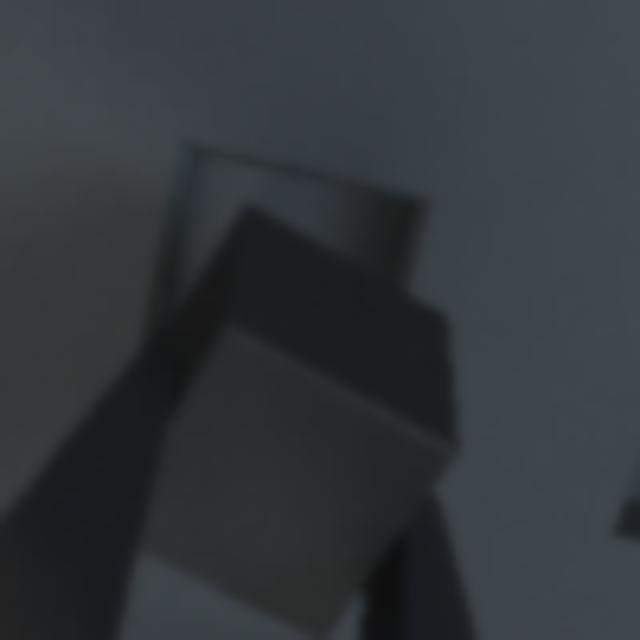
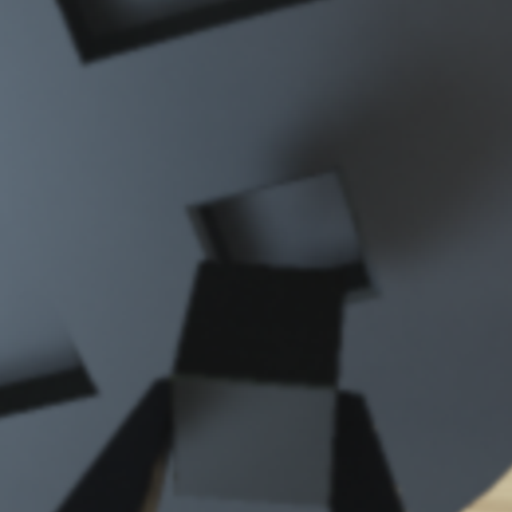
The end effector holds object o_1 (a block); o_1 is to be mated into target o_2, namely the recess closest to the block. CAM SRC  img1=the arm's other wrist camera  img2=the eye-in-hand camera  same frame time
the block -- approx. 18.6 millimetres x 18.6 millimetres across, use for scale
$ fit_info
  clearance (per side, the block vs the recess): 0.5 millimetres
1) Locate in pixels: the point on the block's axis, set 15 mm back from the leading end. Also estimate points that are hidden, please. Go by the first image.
(281, 436)

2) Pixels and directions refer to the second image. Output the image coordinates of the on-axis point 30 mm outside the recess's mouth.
(279, 392)

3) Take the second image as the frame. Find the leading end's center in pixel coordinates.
(271, 323)

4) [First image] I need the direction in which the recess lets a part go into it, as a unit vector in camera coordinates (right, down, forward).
[-0.01, -0.41, 0.91]

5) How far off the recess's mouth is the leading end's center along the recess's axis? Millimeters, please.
15 mm

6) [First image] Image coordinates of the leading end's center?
(288, 348)

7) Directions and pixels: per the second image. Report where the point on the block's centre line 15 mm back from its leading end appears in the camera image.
(259, 398)

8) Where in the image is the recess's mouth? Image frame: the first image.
(279, 286)

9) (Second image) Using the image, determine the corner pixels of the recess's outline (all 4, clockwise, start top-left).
(195, 211), (335, 175), (373, 292), (240, 323)

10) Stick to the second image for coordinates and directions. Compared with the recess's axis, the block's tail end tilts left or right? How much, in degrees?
3.4° left

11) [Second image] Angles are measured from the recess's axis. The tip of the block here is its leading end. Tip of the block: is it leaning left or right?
Right.

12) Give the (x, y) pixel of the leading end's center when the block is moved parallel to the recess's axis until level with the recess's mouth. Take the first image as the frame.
(302, 282)

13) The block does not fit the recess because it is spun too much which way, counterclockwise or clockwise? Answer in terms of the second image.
clockwise

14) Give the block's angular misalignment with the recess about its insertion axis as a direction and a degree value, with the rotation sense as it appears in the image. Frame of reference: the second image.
clockwise 19.0 deg

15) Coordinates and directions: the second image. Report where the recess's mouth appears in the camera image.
(285, 252)

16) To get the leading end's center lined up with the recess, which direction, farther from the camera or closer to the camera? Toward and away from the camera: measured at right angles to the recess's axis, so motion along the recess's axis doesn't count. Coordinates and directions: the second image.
Closer

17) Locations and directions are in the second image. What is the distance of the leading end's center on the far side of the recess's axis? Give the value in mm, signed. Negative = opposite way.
+1

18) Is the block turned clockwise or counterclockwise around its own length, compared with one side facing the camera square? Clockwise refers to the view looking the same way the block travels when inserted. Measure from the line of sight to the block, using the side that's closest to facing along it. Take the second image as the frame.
Counterclockwise

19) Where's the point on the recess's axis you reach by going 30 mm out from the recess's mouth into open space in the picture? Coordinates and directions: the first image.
(243, 436)

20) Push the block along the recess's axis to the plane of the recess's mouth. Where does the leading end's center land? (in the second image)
(274, 260)
